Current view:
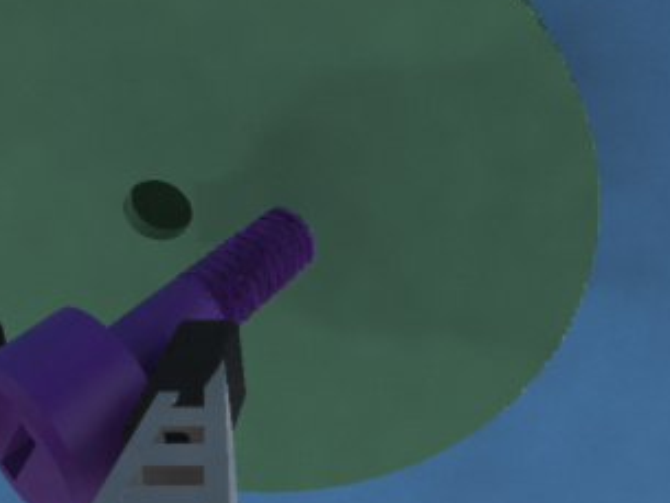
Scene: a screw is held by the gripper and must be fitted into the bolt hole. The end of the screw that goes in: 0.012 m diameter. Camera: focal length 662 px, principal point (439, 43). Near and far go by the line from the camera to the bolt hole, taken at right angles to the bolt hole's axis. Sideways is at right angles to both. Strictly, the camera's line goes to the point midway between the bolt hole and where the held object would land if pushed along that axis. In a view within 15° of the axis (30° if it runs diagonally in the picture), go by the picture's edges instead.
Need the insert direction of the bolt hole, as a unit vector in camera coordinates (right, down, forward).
[0.00, -0.30, 0.95]
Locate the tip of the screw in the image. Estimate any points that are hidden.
(291, 235)
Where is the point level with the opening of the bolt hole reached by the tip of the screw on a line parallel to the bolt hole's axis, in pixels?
(300, 209)
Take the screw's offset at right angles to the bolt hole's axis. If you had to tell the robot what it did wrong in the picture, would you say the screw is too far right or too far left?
I'd say it's too far right.
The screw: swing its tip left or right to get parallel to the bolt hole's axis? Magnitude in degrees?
24° left
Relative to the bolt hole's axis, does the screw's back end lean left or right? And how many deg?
24° left
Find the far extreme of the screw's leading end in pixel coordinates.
(282, 255)
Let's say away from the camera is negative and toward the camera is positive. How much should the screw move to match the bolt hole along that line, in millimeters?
-13.7 mm
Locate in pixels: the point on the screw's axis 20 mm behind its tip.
(199, 308)
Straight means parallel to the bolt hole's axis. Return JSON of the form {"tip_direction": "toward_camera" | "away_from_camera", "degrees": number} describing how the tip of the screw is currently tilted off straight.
{"tip_direction": "toward_camera", "degrees": 19}
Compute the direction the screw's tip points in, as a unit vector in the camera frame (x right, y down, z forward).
[0.50, -0.31, 0.81]
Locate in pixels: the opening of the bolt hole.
(157, 210)
